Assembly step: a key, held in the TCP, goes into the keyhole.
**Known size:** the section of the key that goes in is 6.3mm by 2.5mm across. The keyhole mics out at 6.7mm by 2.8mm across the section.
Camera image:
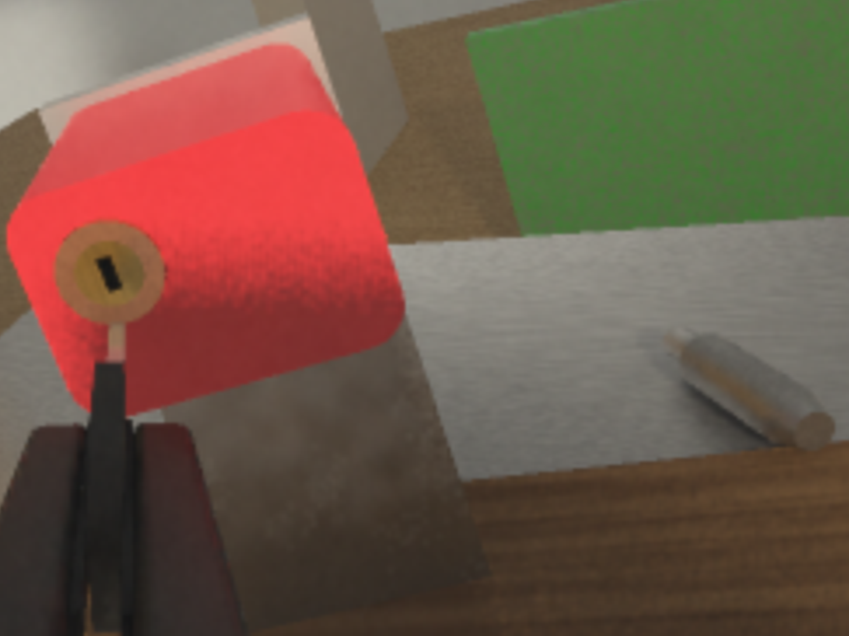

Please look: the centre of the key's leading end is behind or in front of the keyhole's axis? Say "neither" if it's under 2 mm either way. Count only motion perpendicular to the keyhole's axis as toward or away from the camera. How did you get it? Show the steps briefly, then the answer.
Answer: Tip at (117, 328), keyhole at (109, 273)
Gap along the axis ≈ 8.3 mm
Pushed straight in, it lands at (122, 304)
Its miss has a component of 26.7 px away from the viewer
Scale that way ≈ 5.21 px/mm
Offset = 26.7 / 5.21 = 5.1 mm
Final answer: Behind
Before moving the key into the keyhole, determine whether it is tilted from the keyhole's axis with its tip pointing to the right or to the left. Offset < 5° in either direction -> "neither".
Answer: neither
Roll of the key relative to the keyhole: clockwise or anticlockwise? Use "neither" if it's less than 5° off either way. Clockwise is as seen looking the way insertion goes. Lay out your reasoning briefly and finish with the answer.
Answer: Across its tip, its midline runs from (110, 328) to (125, 328)
Matched to the keyhole, that would run from (110, 330) to (124, 325)
So it's rolled about 19° clockwise
Final answer: Clockwise
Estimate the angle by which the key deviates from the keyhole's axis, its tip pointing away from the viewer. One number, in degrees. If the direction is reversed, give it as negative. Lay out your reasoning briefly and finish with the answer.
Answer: If it were straight, the key would be seen about 29° from end-on
It's seen about 24° from end-on
Its back end leans 29 - 24 = 5° toward the viewer, so its tip points away from the viewer
Final answer: 5
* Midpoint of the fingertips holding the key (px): (111, 440)
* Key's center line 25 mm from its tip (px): (114, 404)
